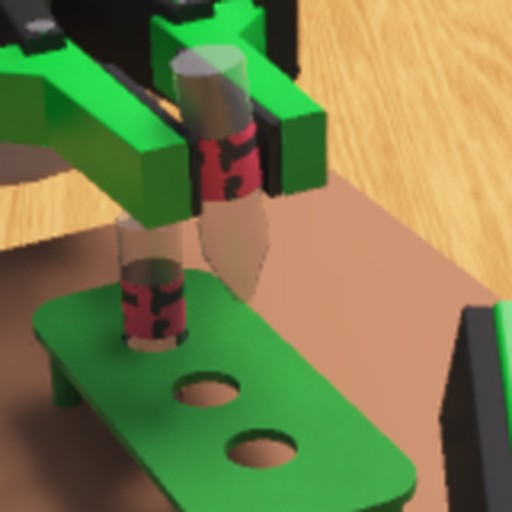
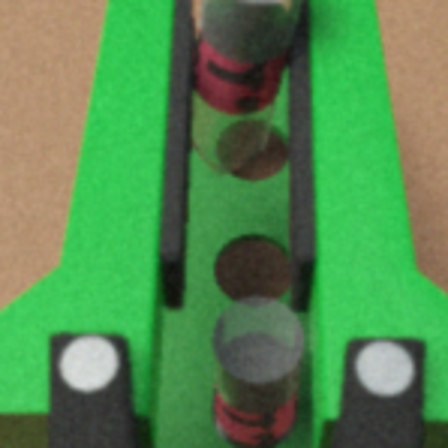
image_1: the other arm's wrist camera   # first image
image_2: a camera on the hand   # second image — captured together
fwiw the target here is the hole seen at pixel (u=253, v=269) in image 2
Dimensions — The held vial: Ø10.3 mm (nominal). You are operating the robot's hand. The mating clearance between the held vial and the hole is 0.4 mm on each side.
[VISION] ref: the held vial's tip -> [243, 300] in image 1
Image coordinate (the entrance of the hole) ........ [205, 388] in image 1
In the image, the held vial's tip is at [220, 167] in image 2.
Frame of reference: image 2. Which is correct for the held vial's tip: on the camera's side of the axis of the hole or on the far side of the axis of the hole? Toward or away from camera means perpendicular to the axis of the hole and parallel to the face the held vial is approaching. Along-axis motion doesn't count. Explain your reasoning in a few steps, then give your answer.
Image 2: tip at [220, 167], hole at [253, 269]
Image 1: tip at [243, 300], hole at [205, 388]
Let g be the gap along the axis, d the offset away from image 2's camera, and s the offset to the right in image 2
s ≈ -4.6 mm
In image 2 it looks 12.7 mm out along the axis: 0.45 g + 0.89 d + 0.03 s = 12.7
In image 1 it looks 13.2 mm out along the axis: 0.86 g - 0.48 d - 0.2 s = 13.2
Solving: g = 17.4 mm, d = 5.6 mm
So: far side
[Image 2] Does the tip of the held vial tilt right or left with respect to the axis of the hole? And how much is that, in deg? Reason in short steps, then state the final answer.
Tip at [220, 167]
30 mm back along its center line: [246, 22]
If it were straight, that would be at [218, 19]
The difference has a component of 28.6 px right
At about 9.31 px/mm, that's 28.6 / 9.31 = 3.1 mm
Its top leans asin(3.1 / 30) = 6° that way, so its tip points left
So: left, 6°
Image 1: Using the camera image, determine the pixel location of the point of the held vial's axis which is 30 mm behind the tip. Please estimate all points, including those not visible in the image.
[216, 121]
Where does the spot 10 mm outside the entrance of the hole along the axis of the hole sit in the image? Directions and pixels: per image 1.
[202, 333]
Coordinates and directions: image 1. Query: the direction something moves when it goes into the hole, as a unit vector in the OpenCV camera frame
[0.06, 0.84, 0.54]
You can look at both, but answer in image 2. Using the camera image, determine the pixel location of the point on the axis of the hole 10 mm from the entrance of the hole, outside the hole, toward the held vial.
[254, 234]
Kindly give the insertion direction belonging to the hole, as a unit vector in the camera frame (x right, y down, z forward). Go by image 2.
[0.00, 0.60, 0.80]
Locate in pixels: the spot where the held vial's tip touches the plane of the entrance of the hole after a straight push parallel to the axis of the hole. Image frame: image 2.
[220, 233]
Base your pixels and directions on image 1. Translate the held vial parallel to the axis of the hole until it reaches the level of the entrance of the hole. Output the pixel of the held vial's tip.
[246, 397]
